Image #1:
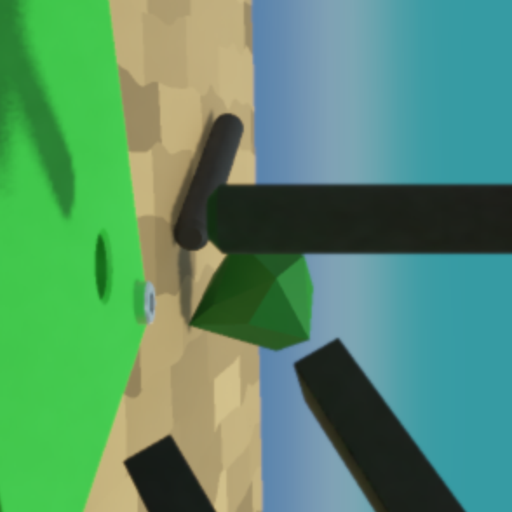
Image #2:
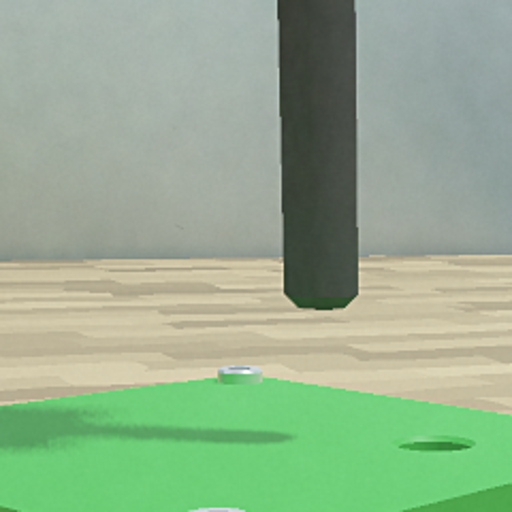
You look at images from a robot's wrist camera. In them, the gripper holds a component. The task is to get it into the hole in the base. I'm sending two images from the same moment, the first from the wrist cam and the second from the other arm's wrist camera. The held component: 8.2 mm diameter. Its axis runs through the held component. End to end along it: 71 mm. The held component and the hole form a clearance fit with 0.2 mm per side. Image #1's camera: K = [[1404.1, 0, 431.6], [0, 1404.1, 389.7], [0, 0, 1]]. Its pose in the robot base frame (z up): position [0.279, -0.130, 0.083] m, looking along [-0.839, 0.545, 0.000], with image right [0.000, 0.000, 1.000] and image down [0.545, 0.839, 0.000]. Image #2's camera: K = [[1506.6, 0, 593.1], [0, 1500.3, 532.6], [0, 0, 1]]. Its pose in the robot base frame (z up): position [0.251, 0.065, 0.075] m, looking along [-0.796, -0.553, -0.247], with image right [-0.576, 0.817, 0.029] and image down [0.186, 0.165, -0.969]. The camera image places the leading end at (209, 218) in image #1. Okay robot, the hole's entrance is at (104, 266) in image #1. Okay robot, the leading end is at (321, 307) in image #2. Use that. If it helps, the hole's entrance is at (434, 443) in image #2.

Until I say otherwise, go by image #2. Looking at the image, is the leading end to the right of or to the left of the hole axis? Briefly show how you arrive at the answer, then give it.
Leading end at (321, 307), hole at (434, 443)
Gap along the axis ≈ 15.2 mm
Pushed straight in, it lands at (323, 440)
Its miss has a component of 110.6 px left
Scale that way ≈ 8.81 px/mm
Offset = 110.6 / 8.81 = 12.6 mm
Answer: left
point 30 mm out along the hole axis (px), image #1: (341, 266)
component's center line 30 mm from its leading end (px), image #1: (463, 218)
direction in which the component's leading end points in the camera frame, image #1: [-1.00, 0.00, 0.00]
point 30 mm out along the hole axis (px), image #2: (434, 175)
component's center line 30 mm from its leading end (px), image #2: (317, 26)
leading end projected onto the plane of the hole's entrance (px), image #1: (80, 218)
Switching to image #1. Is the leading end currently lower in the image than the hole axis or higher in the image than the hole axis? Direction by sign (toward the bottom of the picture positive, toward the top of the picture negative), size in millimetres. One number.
-5.8
